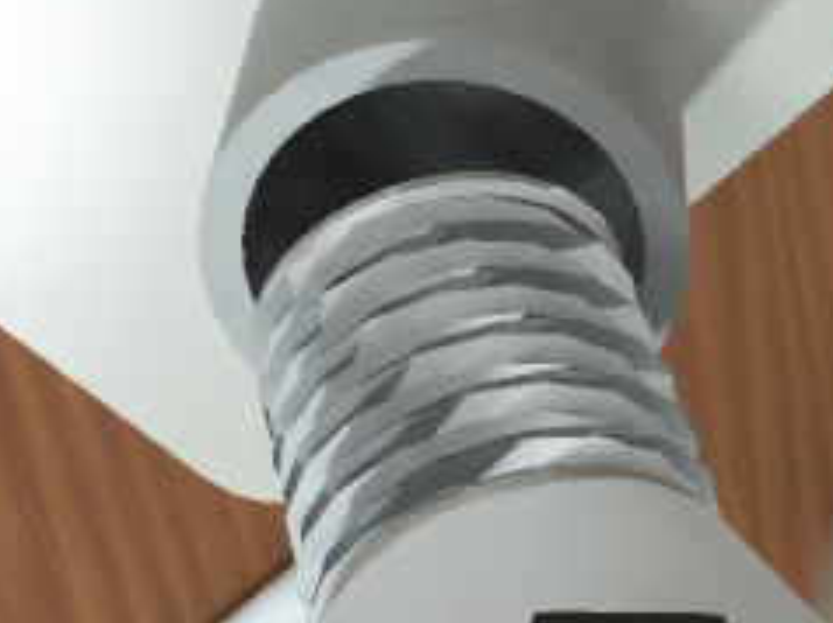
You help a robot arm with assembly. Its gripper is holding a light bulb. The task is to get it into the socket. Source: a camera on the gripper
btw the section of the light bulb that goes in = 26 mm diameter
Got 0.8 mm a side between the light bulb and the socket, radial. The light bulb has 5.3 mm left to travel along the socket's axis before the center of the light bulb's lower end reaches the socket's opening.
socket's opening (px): (444, 255)
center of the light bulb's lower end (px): (438, 300)
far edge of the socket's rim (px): (426, 416)
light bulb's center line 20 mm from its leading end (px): (507, 541)
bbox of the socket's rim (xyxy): [242, 81, 644, 416]
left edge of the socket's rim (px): (242, 234)
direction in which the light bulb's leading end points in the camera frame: [-0.28, -0.65, 0.70]
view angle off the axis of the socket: 33.6°
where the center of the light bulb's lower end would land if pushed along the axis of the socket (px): (443, 256)
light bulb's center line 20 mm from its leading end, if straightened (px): (416, 493)
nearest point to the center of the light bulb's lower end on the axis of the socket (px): (439, 300)

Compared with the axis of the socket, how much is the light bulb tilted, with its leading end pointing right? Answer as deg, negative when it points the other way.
-16.8

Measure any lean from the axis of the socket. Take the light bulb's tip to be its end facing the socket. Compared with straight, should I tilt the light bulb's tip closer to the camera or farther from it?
Farther from the camera.

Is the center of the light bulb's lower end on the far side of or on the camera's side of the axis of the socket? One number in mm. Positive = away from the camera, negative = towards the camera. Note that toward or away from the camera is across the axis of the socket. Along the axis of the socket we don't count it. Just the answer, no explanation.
0
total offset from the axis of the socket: 0 mm
